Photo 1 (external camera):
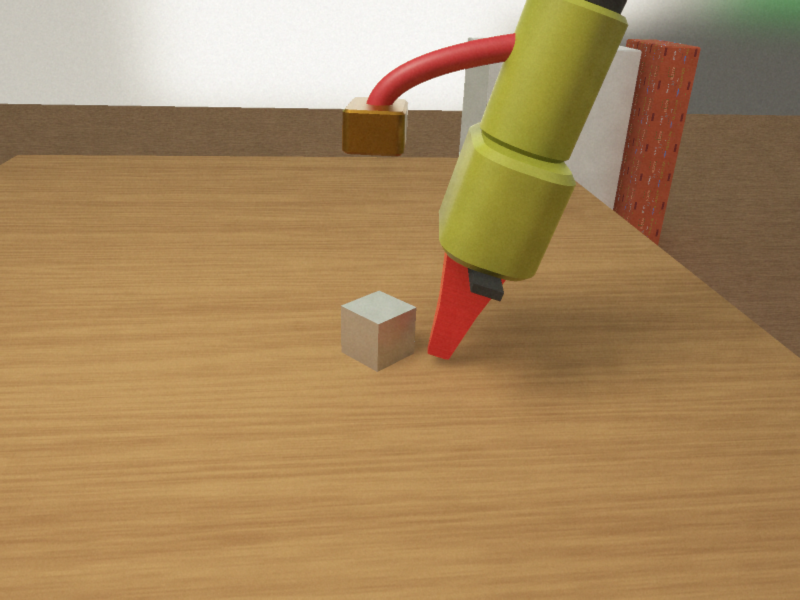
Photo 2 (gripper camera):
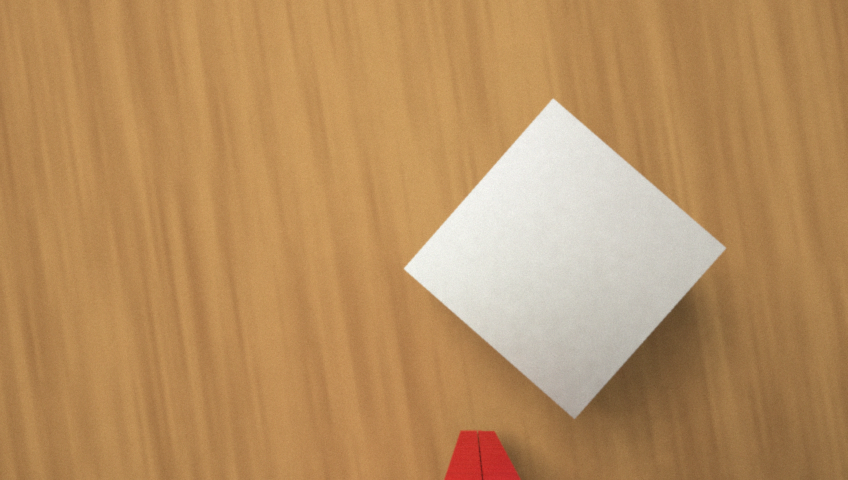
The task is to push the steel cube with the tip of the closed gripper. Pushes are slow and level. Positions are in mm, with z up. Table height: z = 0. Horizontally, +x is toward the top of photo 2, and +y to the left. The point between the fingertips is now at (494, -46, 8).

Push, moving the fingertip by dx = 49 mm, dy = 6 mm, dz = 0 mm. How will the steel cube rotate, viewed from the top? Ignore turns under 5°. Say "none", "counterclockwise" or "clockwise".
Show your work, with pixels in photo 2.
The push goes from (476, 461) to (445, 209).
In photo 2, it goes mostly up.
The center of mass is at (547, 256). Projected to the push's height, it's at (539, 255).
The push's line passes left of the center of mass.
Pushing up, left of the center of mass, turns it clockwise.
Answer: clockwise

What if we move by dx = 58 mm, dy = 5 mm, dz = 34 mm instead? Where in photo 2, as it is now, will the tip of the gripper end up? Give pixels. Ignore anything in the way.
(453, 139)
